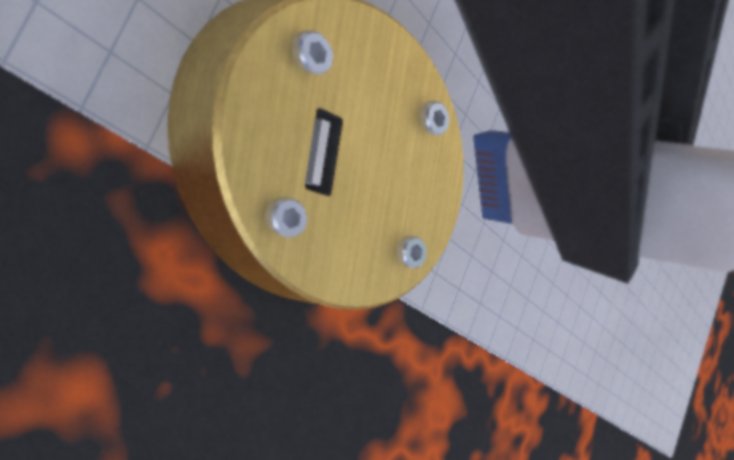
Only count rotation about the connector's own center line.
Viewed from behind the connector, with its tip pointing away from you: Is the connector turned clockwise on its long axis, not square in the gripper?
Yes
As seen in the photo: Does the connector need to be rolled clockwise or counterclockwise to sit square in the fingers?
Counterclockwise
